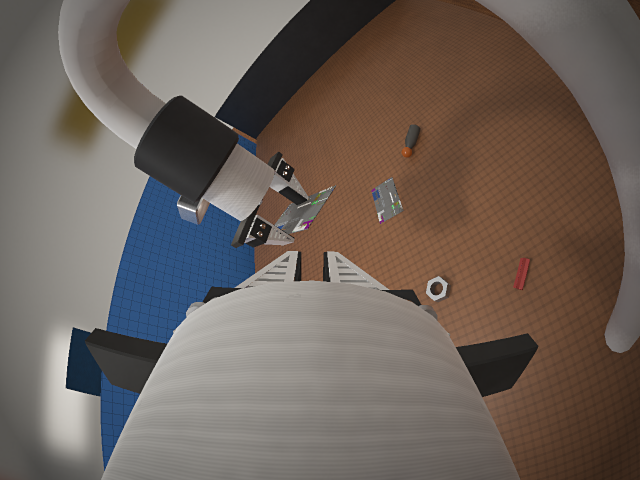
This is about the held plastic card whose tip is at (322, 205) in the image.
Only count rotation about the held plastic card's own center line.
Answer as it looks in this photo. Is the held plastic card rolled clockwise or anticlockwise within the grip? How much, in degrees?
12° clockwise
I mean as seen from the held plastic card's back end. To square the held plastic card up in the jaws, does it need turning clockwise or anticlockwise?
clockwise
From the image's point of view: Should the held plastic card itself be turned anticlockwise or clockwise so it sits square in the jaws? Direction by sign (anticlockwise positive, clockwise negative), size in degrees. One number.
12
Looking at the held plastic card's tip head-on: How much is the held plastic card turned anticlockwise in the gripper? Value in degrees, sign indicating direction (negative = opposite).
-12
